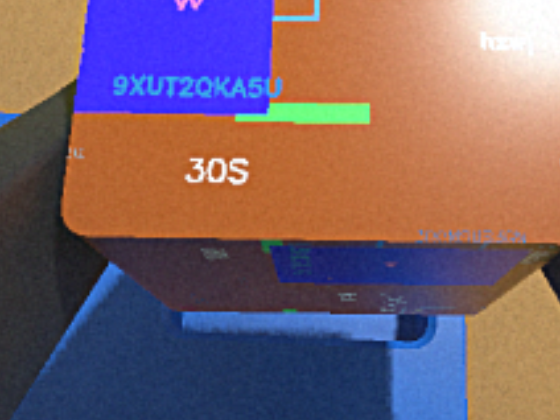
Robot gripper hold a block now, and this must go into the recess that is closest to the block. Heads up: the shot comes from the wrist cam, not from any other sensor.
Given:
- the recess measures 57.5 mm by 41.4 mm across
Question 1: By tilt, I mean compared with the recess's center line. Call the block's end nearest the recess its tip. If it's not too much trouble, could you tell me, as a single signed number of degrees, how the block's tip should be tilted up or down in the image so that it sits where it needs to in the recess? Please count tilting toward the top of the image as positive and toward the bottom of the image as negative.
-2°

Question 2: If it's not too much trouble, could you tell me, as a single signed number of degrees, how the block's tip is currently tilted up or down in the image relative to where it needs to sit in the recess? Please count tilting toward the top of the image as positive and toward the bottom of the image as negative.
+2°

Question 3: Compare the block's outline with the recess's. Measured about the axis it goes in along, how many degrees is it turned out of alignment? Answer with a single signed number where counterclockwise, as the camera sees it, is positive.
+2 degrees

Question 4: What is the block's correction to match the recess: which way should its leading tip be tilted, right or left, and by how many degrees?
Left, 2 degrees

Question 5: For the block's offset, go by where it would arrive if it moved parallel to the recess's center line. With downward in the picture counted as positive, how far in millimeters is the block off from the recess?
+2.9 mm

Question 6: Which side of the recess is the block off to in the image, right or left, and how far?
Right, 3.9 mm
